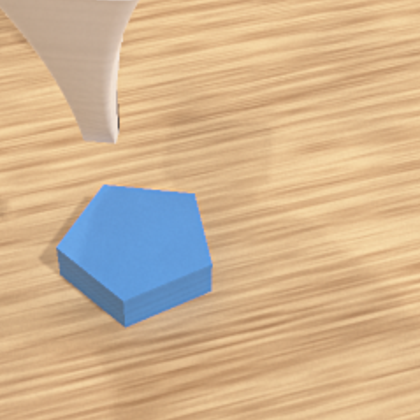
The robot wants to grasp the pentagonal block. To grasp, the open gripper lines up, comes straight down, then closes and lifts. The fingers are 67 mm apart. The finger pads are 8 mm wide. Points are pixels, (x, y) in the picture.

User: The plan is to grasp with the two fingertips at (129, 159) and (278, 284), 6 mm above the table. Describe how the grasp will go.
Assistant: It slips out as the fingers close.
